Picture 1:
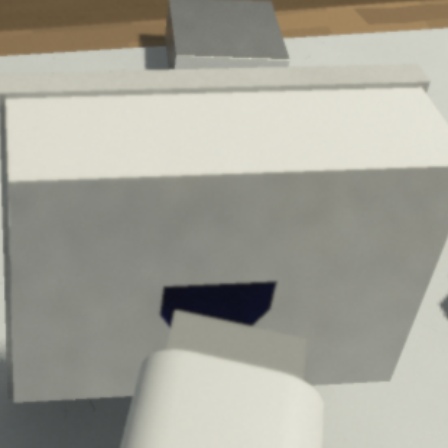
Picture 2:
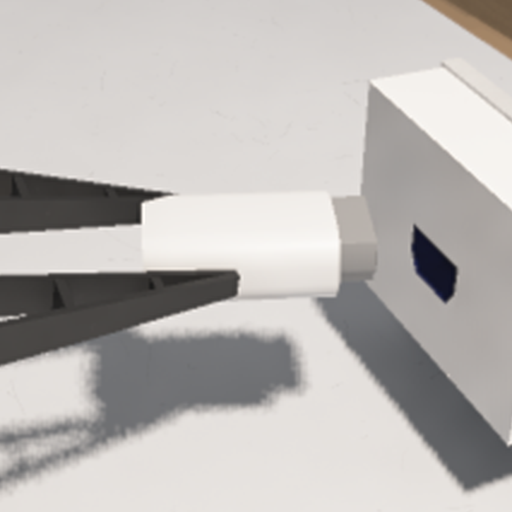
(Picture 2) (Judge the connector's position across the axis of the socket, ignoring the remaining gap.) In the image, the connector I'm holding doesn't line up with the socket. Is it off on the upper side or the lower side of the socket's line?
upper
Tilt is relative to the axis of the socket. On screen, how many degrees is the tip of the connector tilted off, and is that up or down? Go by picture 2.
11.8°, down
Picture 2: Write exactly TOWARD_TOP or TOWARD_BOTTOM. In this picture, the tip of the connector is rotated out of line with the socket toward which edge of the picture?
TOWARD_BOTTOM
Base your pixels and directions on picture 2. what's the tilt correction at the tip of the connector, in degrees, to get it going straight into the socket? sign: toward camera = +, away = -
-16.4°
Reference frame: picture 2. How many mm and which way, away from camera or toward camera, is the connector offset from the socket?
4.9 mm toward the camera.
